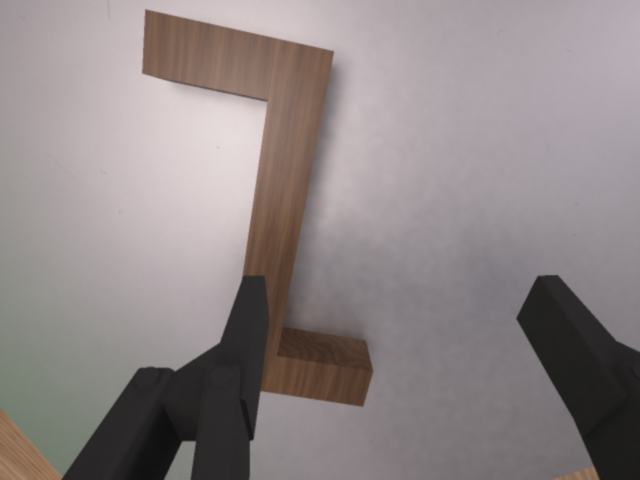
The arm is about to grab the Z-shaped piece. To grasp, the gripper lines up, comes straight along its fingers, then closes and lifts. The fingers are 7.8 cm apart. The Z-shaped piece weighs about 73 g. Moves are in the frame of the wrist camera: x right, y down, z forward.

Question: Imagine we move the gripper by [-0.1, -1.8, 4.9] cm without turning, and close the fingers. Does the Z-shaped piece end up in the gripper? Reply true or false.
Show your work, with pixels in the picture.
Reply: Open fingertips: [280, 239] and [459, 239]
Their height above the table: 1.6 cm
Way in: a finger hits the Z-shaped piece at [265, 276].
Answer: false

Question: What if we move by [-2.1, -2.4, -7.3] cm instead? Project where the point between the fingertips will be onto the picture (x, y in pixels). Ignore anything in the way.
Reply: [344, 181]

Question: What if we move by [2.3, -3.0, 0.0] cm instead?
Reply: [473, 199]
